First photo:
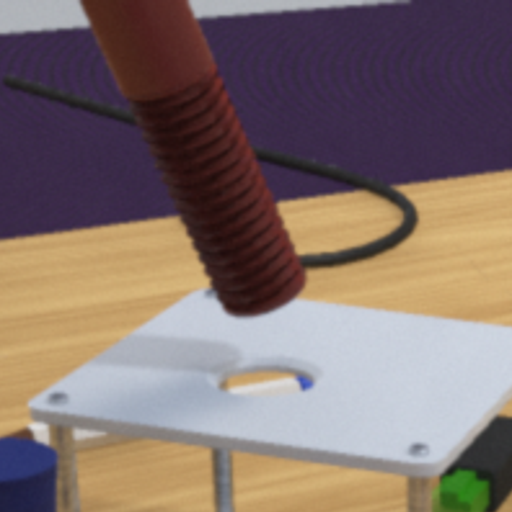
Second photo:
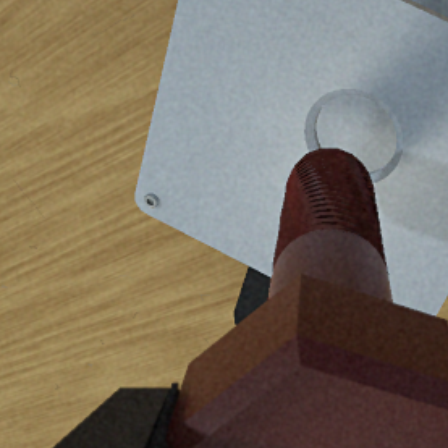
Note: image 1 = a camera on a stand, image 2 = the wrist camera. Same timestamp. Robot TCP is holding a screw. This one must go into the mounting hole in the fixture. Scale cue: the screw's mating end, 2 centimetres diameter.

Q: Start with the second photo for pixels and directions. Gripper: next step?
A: Swing the screw's tail end 19° left and 10° down in the image, pivoting on its tip. Shift the screw 5.5 mm up in the image. Then slide it straight in.
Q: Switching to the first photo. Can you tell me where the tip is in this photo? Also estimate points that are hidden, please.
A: (265, 294)
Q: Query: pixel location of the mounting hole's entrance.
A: (265, 375)
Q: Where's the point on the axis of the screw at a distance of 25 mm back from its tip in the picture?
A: (220, 193)
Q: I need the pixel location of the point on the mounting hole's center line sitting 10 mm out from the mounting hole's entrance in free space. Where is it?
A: (263, 331)
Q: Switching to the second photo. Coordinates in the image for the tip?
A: (329, 188)
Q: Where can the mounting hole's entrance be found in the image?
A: (352, 138)
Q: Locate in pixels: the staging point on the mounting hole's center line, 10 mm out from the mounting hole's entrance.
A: (339, 155)
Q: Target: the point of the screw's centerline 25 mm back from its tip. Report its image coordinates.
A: (329, 226)
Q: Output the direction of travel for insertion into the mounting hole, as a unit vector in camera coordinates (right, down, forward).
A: [0.33, -0.49, 0.81]
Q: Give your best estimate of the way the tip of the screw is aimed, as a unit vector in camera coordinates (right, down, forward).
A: [0.00, -0.36, 0.93]
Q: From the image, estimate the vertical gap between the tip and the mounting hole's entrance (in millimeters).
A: 16.5
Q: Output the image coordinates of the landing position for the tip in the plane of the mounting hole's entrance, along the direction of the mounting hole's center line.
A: (351, 158)
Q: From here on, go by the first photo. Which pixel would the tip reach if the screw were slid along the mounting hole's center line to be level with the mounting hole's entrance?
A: (268, 366)
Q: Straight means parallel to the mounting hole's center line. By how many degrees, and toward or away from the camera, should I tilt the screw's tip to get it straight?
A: 9 degrees, toward the camera.
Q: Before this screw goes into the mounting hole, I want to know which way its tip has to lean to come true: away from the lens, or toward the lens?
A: Toward the lens
